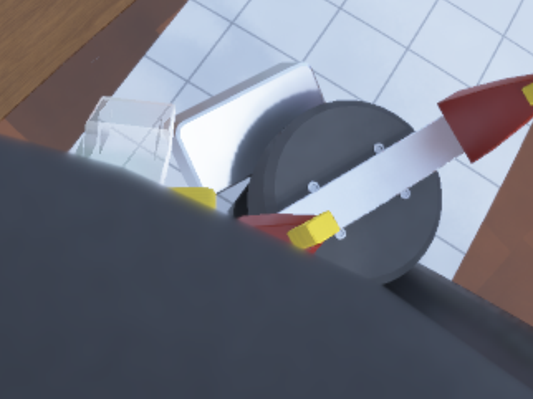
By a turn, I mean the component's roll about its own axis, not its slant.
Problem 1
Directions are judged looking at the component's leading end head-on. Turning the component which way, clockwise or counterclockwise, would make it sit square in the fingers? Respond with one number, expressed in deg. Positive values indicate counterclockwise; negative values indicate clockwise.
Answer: -6
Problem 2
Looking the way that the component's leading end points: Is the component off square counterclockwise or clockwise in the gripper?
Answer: Clockwise
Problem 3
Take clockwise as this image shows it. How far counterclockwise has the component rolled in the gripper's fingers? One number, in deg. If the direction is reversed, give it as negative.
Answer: -6
